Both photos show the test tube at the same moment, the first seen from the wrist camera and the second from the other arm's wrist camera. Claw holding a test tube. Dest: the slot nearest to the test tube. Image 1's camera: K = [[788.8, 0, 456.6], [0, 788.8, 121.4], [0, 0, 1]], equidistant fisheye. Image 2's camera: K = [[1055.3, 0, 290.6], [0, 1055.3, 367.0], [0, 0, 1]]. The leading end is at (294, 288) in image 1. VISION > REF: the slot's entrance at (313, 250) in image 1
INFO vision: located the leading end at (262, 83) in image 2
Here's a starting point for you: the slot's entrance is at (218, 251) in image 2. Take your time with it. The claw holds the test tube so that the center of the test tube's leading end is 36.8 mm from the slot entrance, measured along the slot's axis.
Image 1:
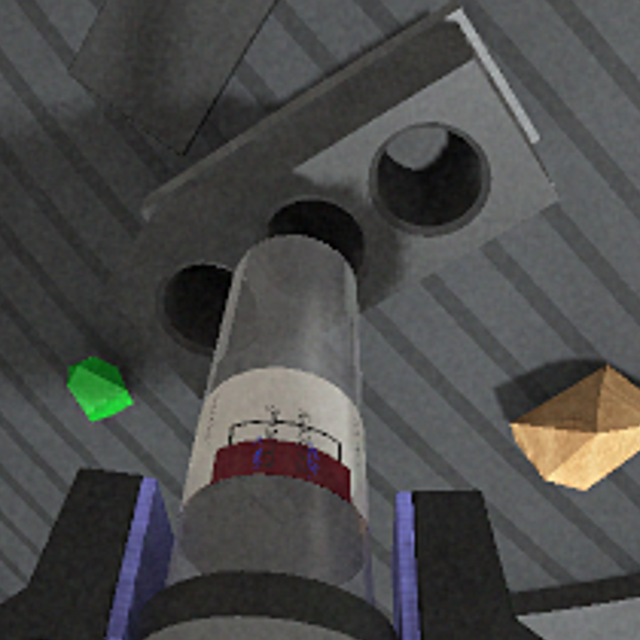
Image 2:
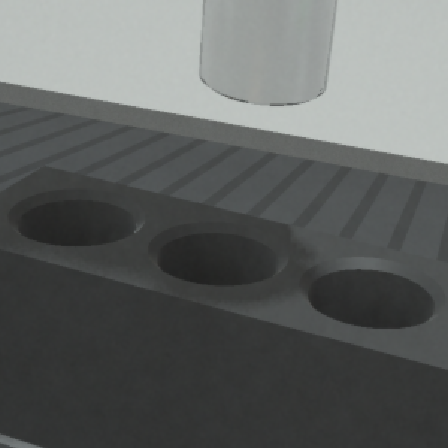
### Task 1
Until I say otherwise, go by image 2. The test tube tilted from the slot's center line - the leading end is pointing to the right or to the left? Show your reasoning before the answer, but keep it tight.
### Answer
Leading end at (262, 83)
10 mm back along its center line: (267, 35)
If it were straight, that would be at (265, 34)
The difference has a component of 1.6 px to the right
At about 4.94 px/mm, that's 1.6 / 4.94 = 0.3 mm
Its back end leans asin(0.3 / 10) = 2° that way, so its leading end points to the left
Answer: left
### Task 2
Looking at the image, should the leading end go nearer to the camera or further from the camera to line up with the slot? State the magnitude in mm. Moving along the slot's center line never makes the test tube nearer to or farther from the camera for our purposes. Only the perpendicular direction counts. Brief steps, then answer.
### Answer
Image 2: leading end at (262, 83), slot at (218, 251)
Image 1: leading end at (294, 288), slot at (313, 250)
Let g be the gap along the axis, d the offset away from image 2's camera, and s the offset to the right in image 2
s ≈ 7.5 mm
In image 2 it looks 35.3 mm out along the axis: 0.89 g + 0.45 d - 0.01 s = 35.3
In image 1 it looks -2.3 mm across the axis (right is positive): -0.93 d + 0.37 s = -2.3
Solving: g = 37.0 mm, d = 5.5 mm
Answer: nearer, 5.5 mm
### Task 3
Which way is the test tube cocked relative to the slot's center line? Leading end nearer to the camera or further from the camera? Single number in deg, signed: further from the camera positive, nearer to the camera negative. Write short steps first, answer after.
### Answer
Leading end at (262, 83)
10 mm back along its center line: (267, 35)
If it were straight, that would be at (265, 34)
The difference has a component of 0.6 px nearer to the camera
At about 1.38 px/mm, that's 0.6 / 1.38 = 0.4 mm
Its back end leans asin(0.4 / 10) = 2° that way, so its leading end points further from the camera
Answer: 2
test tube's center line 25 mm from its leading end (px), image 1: (288, 354)
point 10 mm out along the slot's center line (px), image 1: (309, 268)
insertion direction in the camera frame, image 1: [-0.08, -0.30, 0.95]
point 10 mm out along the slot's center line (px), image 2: (220, 210)
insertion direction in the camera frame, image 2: [-0.07, 0.84, 0.54]
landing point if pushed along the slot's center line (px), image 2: (252, 242)
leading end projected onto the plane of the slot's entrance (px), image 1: (310, 217)
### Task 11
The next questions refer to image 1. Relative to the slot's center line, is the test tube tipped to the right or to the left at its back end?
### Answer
right
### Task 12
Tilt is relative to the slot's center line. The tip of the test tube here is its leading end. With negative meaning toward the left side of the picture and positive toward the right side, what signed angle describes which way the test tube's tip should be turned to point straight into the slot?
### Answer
+3°
